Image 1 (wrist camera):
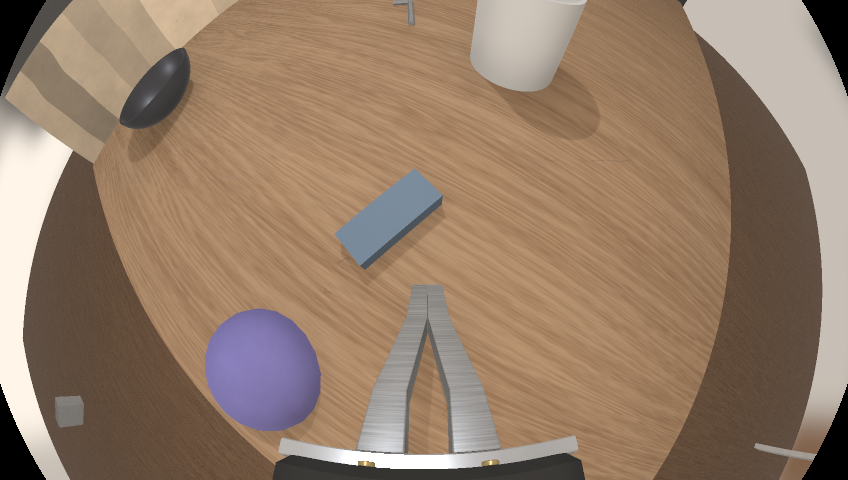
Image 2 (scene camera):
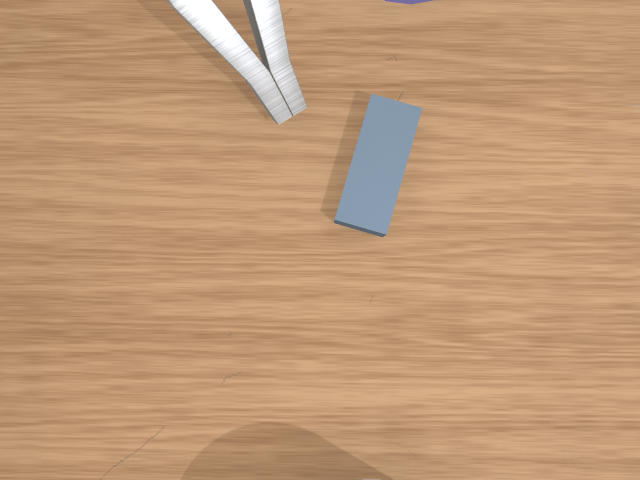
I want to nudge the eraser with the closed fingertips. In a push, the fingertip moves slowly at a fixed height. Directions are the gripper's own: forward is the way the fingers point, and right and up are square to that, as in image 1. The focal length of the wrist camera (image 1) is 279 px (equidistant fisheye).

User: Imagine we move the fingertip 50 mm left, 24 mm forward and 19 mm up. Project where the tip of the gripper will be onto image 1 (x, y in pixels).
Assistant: [330, 233]

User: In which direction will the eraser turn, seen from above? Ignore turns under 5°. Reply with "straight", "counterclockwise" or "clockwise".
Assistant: clockwise
